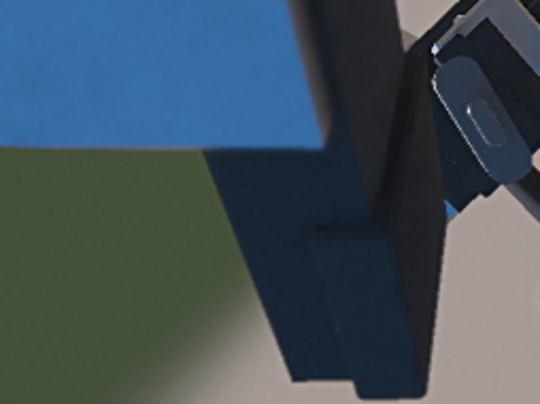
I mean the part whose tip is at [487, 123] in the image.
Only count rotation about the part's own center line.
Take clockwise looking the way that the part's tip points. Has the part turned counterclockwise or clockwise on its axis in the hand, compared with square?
Counterclockwise

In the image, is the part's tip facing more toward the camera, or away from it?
Toward
